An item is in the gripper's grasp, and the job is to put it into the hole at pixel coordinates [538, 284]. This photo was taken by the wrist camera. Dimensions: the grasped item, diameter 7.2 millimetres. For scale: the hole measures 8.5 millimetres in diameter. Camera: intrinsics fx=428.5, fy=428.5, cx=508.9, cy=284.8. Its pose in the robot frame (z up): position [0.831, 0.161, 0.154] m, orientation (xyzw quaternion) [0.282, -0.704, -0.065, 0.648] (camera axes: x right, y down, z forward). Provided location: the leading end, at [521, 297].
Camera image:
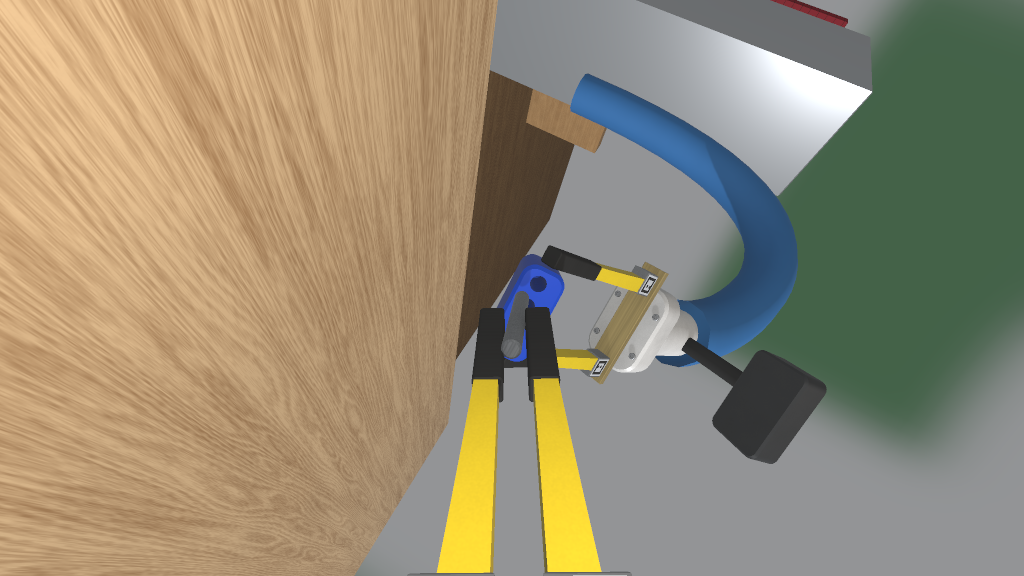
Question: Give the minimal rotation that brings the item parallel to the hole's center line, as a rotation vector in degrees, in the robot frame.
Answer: [2, -3, -2]
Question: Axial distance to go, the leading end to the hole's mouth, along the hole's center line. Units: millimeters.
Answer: Unclear when looking along the axis: roughly 0 to 12 mm. A look from the side would help.
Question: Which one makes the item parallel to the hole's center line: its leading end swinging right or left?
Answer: Left
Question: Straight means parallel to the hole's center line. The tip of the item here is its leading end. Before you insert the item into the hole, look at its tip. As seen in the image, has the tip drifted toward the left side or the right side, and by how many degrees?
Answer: The right side, 4 degrees
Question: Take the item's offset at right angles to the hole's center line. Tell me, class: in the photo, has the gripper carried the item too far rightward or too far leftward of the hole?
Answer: It has carried it too far leftward.
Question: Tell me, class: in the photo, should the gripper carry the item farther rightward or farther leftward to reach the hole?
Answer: It should carry it farther rightward.
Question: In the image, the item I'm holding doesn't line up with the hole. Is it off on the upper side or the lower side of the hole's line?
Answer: lower
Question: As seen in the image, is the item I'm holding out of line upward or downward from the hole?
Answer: downward
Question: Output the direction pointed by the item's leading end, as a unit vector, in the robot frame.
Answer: [-0.84, -0.50, -0.18]
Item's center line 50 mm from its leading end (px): [514, 331]
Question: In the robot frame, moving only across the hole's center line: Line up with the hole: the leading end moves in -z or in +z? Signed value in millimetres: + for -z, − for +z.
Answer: -5.0
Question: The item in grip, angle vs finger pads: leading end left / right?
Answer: Right
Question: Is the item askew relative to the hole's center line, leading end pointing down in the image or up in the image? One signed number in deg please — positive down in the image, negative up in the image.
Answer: 0
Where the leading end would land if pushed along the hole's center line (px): [521, 295]
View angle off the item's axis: 16°
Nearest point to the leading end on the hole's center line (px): [538, 286]
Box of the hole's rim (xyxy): [529, 275, 546, 292]
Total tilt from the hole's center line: 4°
